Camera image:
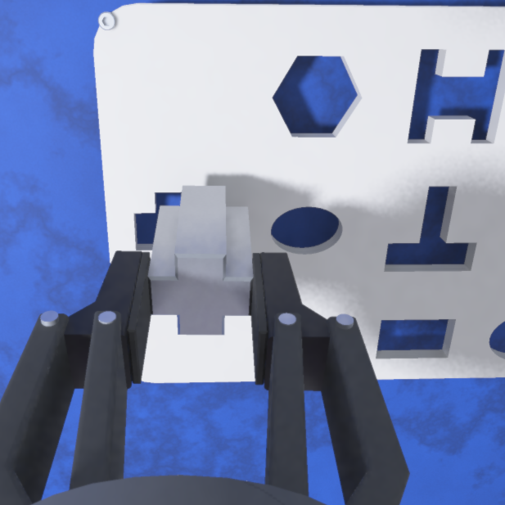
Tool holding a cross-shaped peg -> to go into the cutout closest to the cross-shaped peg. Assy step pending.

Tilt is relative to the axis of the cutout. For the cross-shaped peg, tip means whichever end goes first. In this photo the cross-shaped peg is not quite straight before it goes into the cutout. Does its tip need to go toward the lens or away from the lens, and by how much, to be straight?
Away from the lens, 10°
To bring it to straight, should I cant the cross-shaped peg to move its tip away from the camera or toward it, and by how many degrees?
Tip away from the camera, 10°
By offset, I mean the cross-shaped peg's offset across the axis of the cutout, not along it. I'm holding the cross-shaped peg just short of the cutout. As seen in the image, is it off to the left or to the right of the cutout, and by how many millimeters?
To the right, 11 mm
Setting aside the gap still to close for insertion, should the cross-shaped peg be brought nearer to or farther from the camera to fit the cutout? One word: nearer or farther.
farther
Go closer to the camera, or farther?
Farther.
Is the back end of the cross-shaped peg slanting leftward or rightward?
It slants leftward.
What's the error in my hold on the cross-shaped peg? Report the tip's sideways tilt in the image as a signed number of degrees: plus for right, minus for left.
2°
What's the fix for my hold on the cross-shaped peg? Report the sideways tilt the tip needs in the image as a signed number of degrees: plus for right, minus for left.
-2°
